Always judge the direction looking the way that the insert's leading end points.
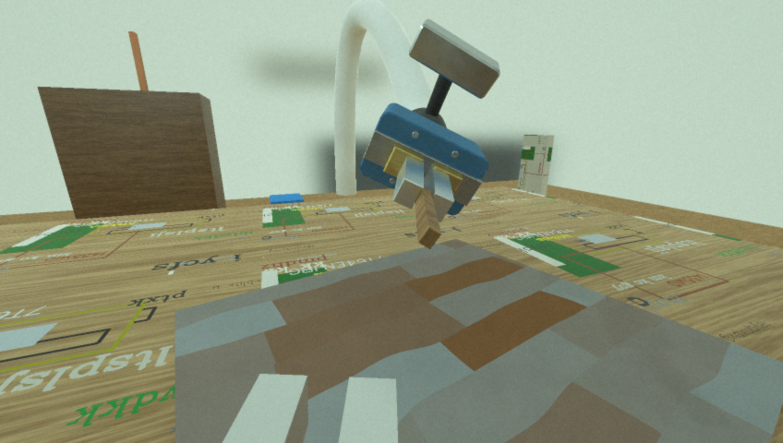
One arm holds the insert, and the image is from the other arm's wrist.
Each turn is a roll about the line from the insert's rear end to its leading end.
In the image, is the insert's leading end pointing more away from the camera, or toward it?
toward
